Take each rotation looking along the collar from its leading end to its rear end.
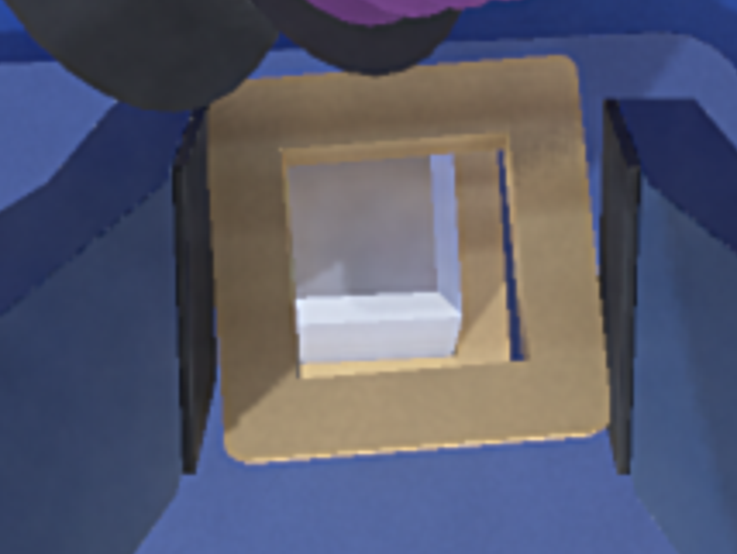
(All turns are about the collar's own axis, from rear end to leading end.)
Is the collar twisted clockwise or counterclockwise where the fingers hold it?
clockwise
